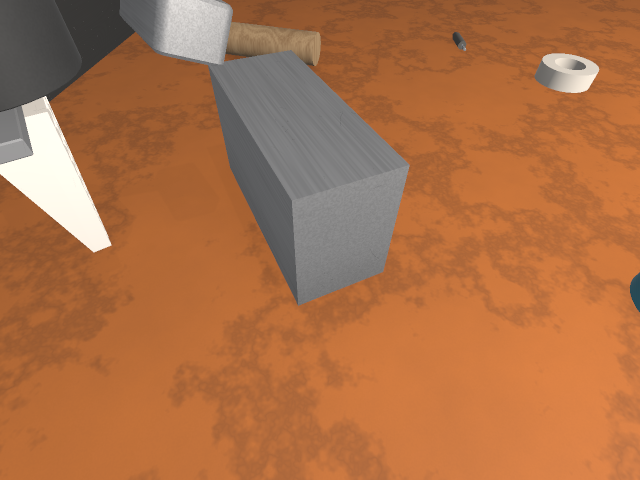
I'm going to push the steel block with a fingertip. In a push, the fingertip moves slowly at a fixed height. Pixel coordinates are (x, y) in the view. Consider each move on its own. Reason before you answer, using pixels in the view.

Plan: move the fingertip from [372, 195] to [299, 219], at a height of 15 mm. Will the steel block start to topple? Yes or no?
Center of mass: [294, 166]
The push is 15 mm up, and the edge of the base is 32 mm past the center of mass.
Tipping takes table friction over about 2.1, and most tables have less.
Answer: No

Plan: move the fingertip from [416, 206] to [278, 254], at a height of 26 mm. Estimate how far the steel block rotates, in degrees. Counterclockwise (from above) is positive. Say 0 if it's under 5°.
Center of mass: [294, 166]
Looking along the push, its line passes 51 mm left of the center of mass.
Pushing on the left turns it clockwise.
Answer: -44

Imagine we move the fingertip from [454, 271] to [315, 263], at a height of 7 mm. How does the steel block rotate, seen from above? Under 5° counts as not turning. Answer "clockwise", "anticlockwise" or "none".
Center of mass: [294, 166]
Looking along the push, its line passes 50 mm left of the center of mass.
Pushing on the left turns it clockwise.
Answer: clockwise

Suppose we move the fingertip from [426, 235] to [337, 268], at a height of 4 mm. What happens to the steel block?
Center of mass: [294, 166]
Looking along the push, its line passes 61 mm left of the center of mass.
Pushing on the left turns it clockwise.
Answer: It slides, and turns clockwise by about 25° (seen from above).
